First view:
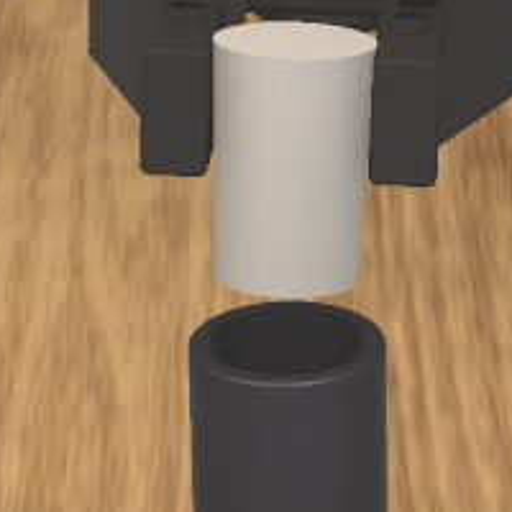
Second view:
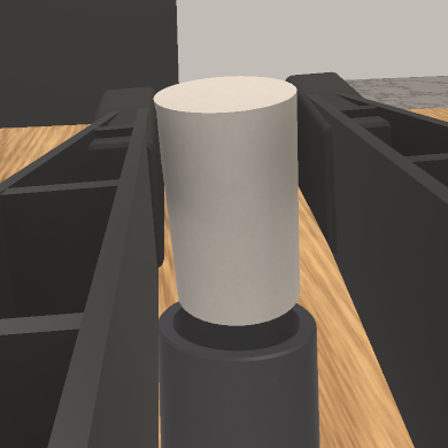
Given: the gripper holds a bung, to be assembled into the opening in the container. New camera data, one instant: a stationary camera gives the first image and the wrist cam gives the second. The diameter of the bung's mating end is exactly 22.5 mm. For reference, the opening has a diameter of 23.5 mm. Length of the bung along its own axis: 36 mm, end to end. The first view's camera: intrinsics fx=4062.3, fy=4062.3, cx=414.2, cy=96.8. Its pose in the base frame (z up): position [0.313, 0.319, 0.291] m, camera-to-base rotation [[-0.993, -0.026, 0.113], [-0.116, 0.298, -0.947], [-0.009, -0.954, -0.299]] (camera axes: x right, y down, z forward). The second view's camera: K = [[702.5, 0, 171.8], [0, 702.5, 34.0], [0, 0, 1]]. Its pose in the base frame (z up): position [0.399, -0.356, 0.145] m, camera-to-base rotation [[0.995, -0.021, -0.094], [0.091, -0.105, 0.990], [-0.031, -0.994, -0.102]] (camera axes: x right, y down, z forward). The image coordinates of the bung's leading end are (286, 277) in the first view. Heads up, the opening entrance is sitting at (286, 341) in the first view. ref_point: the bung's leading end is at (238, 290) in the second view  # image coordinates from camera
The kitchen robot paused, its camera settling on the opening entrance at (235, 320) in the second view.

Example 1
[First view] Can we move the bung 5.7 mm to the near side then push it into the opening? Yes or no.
No. Swing the bung's rear end 3° left and 8° to the near side, pivoting on its leading end. Then make that move, and slide it straight in.
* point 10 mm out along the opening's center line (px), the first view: (285, 278)
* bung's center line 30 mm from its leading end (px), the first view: (293, 79)
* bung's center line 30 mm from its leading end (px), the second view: (226, 126)
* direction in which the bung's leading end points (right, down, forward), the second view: [0.08, 0.98, 0.16]
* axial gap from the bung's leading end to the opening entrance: 7.7 mm
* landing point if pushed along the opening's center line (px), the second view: (239, 334)
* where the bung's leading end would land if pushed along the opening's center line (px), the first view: (287, 324)
